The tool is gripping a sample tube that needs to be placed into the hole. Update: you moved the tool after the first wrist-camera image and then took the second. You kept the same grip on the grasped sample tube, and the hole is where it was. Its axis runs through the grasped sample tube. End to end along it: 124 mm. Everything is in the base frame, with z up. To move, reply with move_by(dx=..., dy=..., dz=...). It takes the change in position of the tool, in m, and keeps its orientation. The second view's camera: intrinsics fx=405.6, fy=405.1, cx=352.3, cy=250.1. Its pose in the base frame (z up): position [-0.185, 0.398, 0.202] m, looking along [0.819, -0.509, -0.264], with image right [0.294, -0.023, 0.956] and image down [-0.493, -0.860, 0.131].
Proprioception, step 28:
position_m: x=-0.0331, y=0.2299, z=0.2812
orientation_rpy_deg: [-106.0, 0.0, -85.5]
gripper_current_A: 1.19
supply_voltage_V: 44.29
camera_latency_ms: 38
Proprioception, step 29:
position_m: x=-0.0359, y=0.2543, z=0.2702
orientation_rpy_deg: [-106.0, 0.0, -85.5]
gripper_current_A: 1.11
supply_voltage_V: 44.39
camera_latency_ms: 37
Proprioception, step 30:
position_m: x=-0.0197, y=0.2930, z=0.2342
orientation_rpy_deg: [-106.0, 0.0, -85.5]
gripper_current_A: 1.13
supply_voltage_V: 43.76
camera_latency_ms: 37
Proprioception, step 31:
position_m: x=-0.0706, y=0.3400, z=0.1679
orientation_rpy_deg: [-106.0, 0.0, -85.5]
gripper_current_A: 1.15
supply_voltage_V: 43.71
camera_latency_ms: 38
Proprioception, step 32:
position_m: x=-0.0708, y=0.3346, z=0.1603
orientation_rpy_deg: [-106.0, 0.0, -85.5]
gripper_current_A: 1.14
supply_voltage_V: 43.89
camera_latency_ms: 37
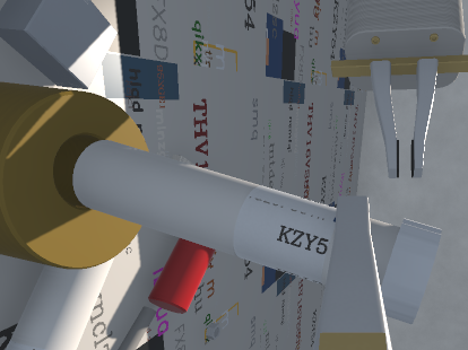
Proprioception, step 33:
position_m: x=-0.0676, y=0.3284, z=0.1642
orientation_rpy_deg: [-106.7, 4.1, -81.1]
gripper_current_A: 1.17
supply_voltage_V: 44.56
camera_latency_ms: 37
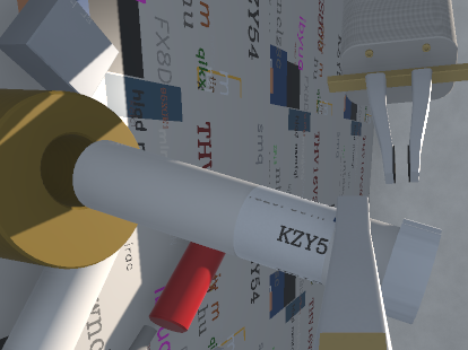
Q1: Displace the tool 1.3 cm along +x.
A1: move_by(dx=0.0130, dy=0.0000, dz=0.0000)
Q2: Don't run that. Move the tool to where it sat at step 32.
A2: move_by(dx=-0.0032, dy=0.0062, dz=-0.0039)
